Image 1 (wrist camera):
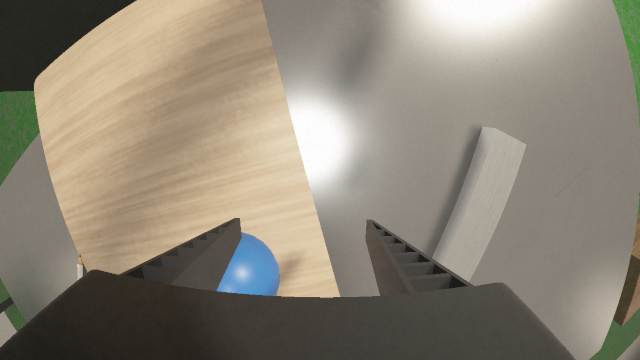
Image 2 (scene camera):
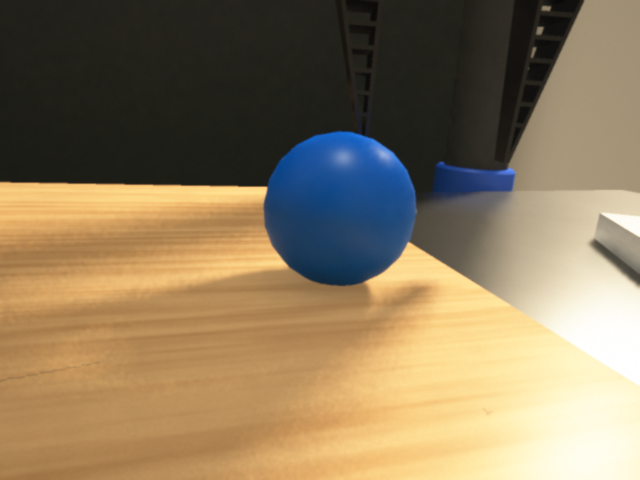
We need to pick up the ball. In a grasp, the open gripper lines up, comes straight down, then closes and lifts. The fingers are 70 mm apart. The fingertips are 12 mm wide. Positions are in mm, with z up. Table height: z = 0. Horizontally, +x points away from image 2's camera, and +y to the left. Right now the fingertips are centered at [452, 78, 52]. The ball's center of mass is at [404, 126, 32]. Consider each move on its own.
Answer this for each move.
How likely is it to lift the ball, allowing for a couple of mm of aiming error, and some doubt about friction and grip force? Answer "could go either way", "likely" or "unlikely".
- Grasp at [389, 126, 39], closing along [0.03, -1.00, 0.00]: likely
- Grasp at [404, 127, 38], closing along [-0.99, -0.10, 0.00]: likely
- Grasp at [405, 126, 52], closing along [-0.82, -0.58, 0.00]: unlikely
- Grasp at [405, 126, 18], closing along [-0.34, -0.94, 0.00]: likely
